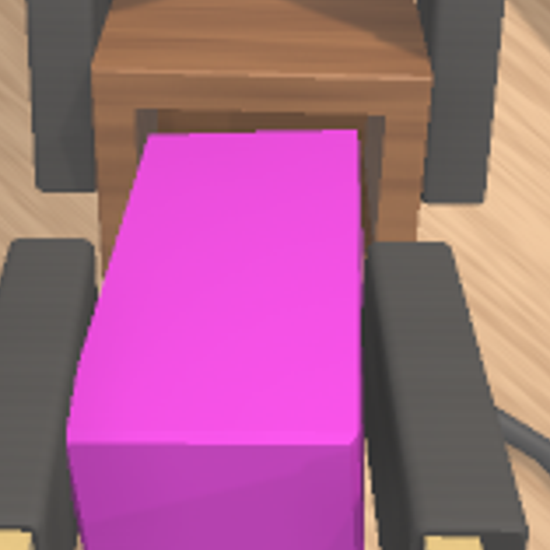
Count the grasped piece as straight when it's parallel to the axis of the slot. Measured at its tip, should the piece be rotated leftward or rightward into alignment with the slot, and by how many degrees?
Leftward, 3°
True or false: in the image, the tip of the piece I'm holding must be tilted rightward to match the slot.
False
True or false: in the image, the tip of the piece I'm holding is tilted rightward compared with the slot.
True
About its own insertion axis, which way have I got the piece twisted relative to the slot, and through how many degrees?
Counterclockwise, through 5 degrees.
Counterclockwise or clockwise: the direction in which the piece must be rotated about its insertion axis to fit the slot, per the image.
clockwise
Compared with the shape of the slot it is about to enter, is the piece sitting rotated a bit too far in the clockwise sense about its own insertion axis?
No
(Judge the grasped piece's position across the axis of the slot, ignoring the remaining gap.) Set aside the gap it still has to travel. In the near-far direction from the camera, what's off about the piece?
It's too near the camera.
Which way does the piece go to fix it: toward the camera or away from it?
Away from the camera, 3.4 mm.
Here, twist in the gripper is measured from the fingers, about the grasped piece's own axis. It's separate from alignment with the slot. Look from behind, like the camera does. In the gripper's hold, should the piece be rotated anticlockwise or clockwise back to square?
It should be rotated clockwise by 5 degrees.
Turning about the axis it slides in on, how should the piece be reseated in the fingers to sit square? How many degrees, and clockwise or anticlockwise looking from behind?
5 degrees clockwise
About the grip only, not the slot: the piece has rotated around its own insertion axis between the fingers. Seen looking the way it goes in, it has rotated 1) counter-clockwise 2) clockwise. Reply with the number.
1
